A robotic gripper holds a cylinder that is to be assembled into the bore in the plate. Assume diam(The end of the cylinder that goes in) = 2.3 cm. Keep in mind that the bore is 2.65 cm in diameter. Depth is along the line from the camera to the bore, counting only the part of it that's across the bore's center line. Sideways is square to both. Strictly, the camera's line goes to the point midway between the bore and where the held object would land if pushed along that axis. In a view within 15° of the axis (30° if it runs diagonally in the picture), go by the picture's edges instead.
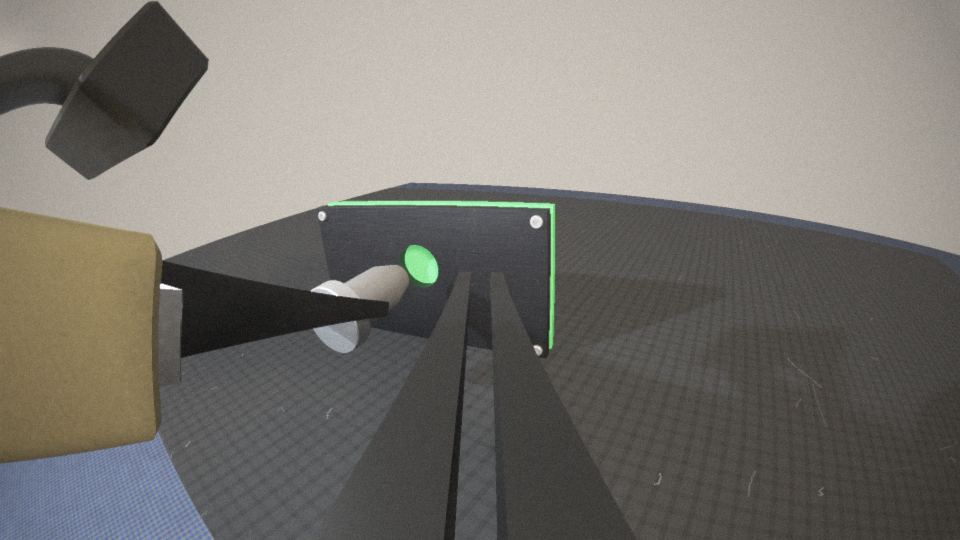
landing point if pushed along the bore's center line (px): (418, 263)
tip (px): (397, 277)
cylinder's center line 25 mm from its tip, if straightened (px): (369, 297)
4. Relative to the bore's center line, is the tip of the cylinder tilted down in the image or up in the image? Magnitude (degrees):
down, 1.3°
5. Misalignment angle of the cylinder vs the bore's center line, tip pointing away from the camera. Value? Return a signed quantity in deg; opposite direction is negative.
-1.7
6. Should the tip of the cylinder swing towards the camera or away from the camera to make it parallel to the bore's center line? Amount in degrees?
away, 1.7°
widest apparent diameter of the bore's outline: 45 px
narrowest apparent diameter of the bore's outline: 35 px
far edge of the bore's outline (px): (403, 276)
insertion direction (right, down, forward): [0.38, -0.36, 0.85]
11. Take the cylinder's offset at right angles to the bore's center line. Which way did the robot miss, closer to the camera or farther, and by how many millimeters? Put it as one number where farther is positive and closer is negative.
-1.7 mm
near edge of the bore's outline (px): (433, 256)
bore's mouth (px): (417, 266)
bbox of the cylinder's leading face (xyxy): [386, 264, 409, 290]
